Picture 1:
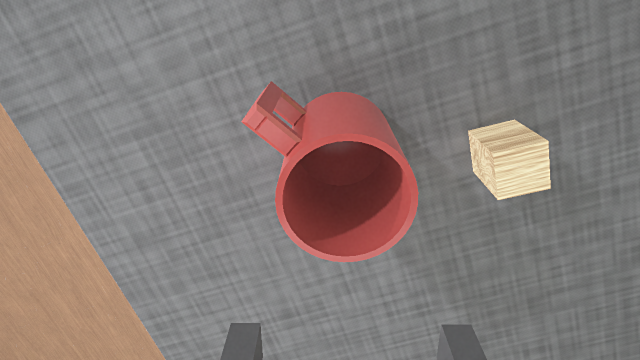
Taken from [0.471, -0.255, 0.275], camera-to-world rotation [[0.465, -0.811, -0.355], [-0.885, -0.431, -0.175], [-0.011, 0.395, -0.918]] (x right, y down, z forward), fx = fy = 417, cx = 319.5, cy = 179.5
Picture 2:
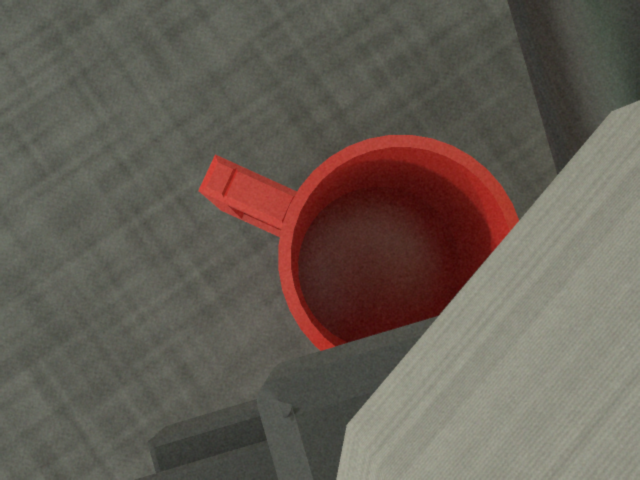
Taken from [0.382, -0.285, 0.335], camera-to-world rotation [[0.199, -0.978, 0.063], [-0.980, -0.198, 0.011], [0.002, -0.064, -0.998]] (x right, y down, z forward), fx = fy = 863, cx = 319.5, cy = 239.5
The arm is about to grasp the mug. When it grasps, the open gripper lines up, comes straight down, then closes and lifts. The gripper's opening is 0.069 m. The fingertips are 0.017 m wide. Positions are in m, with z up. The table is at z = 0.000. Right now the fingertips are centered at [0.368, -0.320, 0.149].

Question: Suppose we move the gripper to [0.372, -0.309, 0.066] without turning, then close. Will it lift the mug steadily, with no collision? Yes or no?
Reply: No

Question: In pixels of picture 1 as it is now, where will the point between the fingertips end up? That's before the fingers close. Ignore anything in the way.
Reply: [328, 218]

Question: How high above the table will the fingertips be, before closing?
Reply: 0.066 m
